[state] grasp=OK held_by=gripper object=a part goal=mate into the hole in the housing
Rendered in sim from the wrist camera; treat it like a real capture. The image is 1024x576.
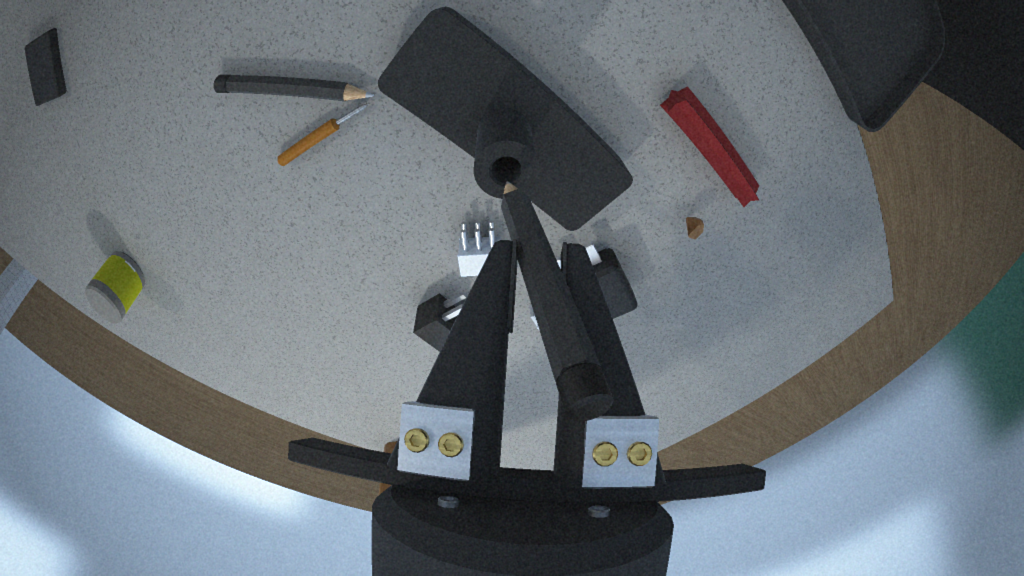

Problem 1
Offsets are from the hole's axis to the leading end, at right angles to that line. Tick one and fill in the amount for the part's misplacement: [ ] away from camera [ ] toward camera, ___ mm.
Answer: Away from camera, 4.7 mm
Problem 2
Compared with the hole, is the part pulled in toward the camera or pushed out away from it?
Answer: Pushed out
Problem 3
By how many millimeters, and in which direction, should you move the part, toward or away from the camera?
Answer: 4.7 mm toward the camera
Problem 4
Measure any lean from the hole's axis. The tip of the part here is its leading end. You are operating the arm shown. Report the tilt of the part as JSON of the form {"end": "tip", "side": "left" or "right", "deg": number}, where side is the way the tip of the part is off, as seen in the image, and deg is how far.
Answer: {"end": "tip", "side": "left", "deg": 8}
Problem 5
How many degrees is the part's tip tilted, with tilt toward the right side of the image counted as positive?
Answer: -8°
